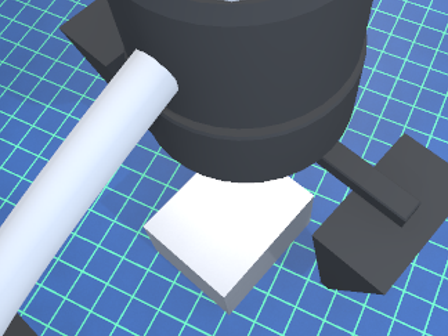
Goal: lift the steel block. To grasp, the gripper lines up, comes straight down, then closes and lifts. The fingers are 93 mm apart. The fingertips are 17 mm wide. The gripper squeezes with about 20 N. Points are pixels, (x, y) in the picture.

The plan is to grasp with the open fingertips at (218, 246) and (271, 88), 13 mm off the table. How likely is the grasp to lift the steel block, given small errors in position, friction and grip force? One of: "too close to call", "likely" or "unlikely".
unlikely
